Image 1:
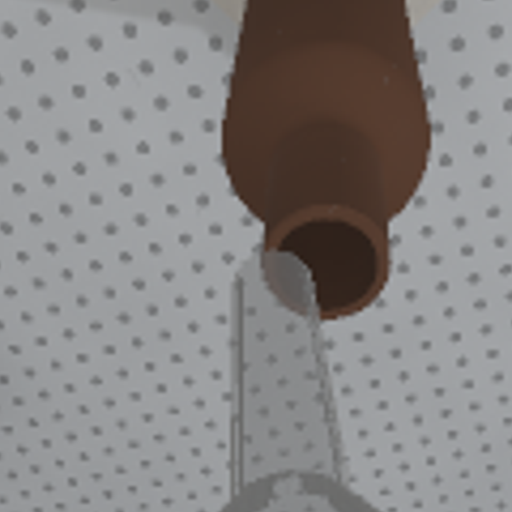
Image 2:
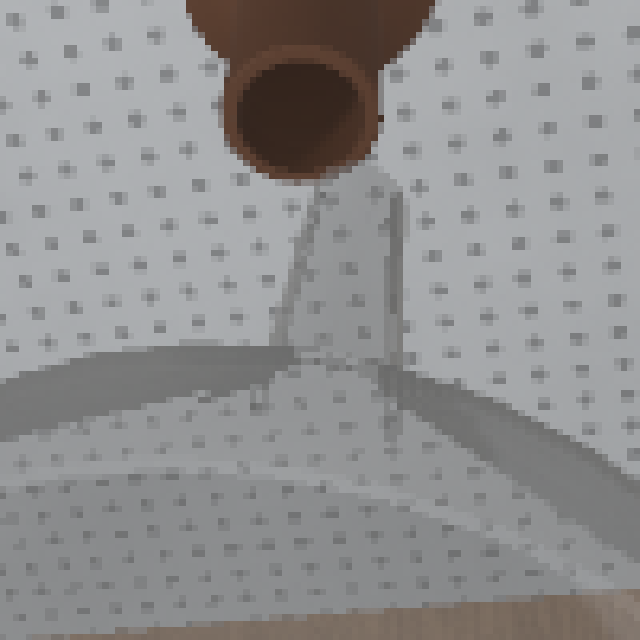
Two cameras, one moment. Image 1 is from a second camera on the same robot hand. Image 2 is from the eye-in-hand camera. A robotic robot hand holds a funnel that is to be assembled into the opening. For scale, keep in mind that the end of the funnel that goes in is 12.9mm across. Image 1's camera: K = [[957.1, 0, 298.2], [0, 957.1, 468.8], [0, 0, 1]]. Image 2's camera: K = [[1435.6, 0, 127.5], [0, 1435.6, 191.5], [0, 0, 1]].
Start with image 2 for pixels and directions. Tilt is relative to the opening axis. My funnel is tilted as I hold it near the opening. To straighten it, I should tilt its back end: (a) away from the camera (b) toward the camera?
a

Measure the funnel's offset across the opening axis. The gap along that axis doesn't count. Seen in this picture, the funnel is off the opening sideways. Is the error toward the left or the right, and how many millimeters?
Toward the right, 7 mm

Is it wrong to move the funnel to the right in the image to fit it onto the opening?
Yes

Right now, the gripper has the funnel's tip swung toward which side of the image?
Right

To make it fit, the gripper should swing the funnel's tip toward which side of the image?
Left

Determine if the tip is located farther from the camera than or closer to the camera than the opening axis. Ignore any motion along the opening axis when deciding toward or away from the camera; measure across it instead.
farther

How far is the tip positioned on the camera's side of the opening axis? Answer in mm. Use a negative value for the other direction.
-5
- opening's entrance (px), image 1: x=326, y=266
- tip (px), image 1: x=272, y=283
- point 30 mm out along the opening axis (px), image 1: x=326, y=395
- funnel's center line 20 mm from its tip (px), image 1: x=281, y=387
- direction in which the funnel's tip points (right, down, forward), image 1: [-0.07, -0.74, 0.67]
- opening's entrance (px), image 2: x=300, y=117
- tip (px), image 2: x=357, y=206
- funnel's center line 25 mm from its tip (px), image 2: x=338, y=327
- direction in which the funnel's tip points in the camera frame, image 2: [0.21, -0.45, 0.87]
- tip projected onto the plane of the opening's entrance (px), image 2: x=357, y=153
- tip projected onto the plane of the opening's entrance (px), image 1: x=275, y=241
